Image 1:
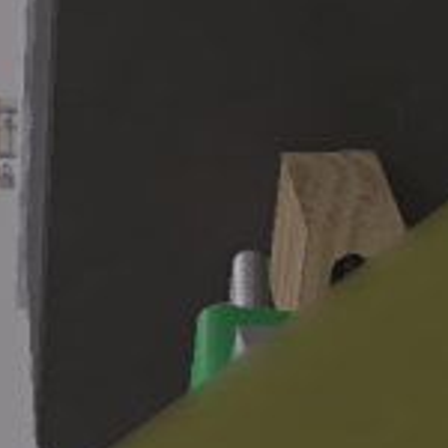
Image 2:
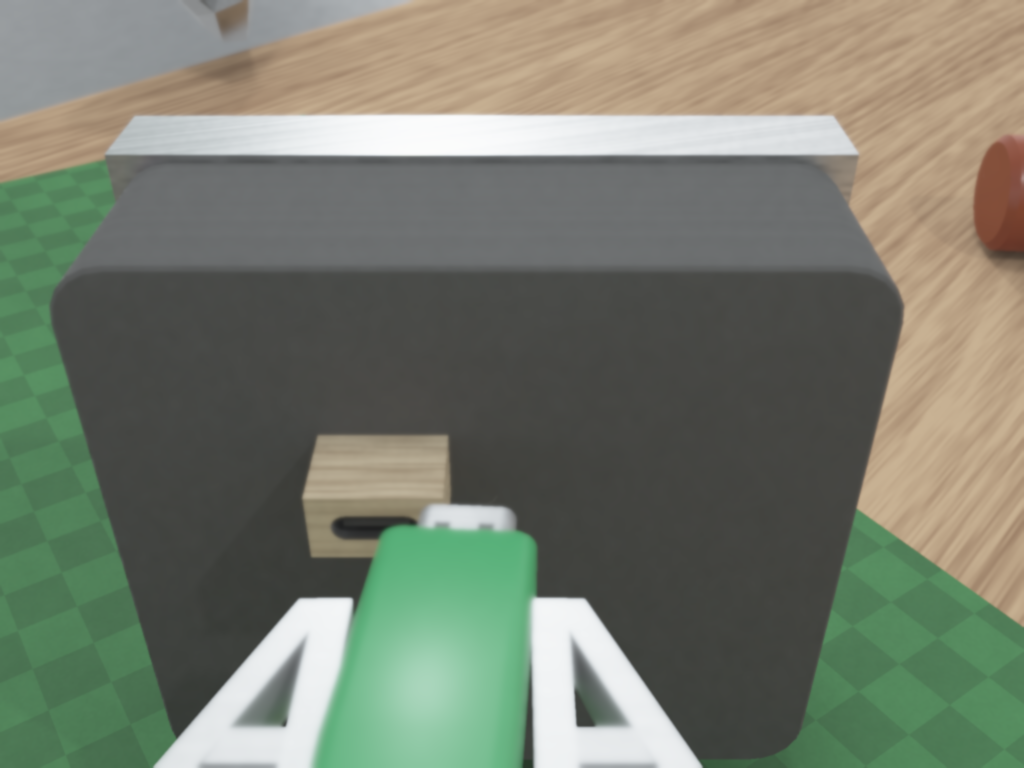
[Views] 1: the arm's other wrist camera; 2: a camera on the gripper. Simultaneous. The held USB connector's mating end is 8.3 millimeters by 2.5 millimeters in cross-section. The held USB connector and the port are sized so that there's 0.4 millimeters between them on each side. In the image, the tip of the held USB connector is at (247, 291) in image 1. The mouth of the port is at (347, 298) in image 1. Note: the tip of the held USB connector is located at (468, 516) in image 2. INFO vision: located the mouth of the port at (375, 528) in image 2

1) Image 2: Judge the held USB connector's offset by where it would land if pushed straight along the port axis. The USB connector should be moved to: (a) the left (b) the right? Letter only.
a

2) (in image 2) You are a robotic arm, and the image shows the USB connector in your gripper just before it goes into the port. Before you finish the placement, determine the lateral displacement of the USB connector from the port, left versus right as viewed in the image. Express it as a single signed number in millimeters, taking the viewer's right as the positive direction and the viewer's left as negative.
+8.4 mm

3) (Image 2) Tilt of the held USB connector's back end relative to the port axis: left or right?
left

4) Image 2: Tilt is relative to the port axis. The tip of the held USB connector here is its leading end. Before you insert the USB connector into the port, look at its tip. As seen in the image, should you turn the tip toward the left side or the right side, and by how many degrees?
The left side, 5 degrees

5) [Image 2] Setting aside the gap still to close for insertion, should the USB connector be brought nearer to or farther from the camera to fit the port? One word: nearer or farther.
farther

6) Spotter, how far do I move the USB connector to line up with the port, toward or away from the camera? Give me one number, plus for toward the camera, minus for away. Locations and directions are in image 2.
-11.8 mm

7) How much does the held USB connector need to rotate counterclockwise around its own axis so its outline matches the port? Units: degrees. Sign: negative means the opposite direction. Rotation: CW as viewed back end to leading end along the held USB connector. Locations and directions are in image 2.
0

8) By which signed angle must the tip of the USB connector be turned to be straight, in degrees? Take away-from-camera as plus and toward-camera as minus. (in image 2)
-9°

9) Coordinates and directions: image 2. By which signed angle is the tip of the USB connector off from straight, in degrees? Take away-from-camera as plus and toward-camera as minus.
+9°

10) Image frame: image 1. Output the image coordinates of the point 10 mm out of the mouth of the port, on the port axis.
(378, 394)

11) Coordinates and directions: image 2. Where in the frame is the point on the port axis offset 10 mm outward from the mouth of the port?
(364, 602)

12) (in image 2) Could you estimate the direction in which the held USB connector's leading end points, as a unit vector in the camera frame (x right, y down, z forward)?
[0.07, -0.43, 0.90]

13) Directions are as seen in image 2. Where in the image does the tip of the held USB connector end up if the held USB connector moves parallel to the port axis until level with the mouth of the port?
(472, 444)

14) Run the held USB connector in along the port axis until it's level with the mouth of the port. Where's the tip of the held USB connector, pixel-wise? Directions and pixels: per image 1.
(225, 200)

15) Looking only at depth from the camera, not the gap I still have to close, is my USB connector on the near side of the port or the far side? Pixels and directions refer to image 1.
It's on the near side.

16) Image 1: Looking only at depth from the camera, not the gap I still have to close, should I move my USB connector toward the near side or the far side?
Toward the far side.
